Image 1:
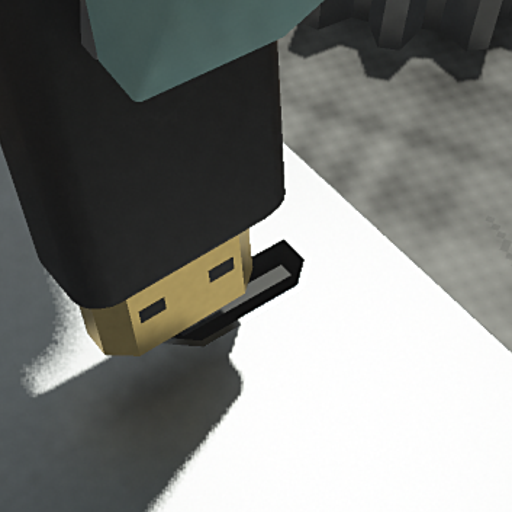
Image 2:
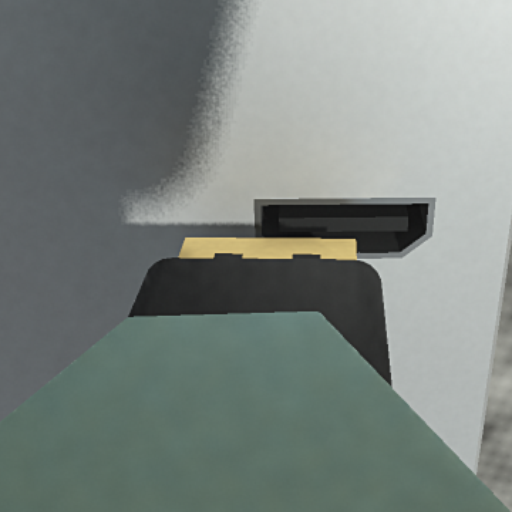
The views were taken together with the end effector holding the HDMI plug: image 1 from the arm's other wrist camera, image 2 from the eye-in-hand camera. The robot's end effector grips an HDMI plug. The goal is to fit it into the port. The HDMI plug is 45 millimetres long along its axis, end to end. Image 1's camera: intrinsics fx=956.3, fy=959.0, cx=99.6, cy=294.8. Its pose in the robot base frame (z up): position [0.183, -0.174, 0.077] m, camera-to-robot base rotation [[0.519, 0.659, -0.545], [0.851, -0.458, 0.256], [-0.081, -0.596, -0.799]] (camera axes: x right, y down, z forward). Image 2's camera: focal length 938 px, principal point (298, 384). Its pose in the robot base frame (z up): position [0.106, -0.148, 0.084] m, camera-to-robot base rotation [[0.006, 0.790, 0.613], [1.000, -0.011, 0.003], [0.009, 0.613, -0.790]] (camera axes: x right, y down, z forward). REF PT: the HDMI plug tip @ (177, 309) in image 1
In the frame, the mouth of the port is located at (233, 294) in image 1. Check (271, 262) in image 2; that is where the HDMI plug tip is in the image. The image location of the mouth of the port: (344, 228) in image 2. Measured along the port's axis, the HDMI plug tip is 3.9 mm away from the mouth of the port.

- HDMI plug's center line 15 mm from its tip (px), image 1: (150, 165)
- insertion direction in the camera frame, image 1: [0.08, 0.60, 0.80]
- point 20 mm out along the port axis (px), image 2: (357, 368)
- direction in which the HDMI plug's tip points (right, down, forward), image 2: [0.03, -0.51, 0.86]
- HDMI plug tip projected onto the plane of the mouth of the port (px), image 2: (271, 239)
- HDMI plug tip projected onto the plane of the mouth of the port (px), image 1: (178, 336)
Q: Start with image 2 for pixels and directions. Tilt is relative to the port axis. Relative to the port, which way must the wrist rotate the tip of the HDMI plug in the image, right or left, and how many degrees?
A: Left, 2 degrees
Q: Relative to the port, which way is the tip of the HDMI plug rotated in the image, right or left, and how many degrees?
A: Right, 2 degrees
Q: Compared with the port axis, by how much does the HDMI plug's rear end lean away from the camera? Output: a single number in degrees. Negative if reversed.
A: -7
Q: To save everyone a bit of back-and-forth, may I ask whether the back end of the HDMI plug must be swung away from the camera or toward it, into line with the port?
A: Away
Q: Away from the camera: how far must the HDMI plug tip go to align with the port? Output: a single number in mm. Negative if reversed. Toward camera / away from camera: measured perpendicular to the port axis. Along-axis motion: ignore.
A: -1
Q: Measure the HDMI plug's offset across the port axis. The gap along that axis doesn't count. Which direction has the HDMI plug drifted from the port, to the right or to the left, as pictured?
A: It has drifted to the left.
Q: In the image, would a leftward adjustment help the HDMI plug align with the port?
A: No
